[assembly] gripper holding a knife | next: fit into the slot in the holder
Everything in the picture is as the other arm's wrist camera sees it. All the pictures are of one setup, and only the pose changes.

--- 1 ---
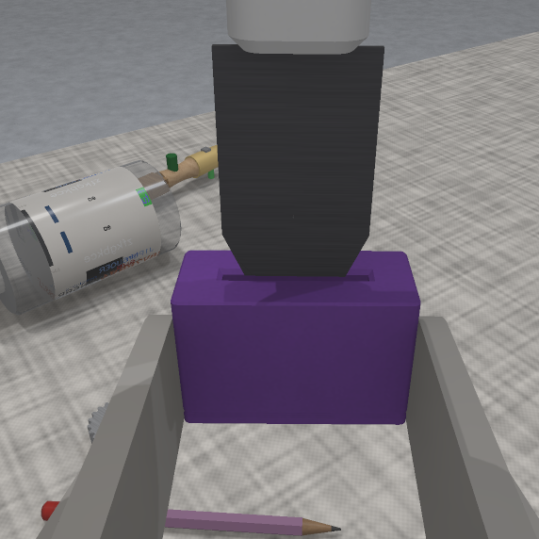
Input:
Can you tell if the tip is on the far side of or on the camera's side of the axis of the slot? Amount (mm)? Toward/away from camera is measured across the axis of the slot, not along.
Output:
0.6 mm to the camera's side
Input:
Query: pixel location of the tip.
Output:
(295, 275)
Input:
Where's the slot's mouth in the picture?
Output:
(295, 274)
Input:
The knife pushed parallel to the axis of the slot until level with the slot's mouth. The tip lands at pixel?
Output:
(295, 276)
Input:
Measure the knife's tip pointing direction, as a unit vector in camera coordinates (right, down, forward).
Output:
[-0.01, 0.85, 0.52]
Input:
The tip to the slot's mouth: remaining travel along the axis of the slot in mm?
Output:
0.2 mm

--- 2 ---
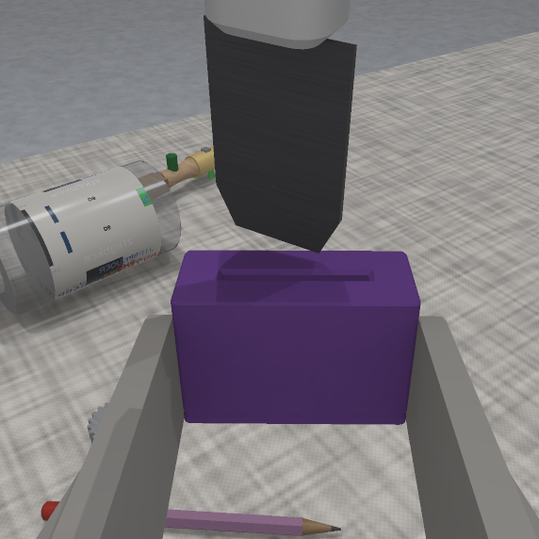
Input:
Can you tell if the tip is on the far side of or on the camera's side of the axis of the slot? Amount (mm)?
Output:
8.5 mm to the far side
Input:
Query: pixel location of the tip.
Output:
(276, 238)
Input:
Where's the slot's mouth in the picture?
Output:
(295, 274)
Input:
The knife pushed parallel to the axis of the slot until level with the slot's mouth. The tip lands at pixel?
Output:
(277, 250)
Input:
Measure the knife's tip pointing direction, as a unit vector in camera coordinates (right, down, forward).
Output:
[-0.01, 0.75, 0.66]
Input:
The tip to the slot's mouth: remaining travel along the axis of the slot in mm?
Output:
2.5 mm
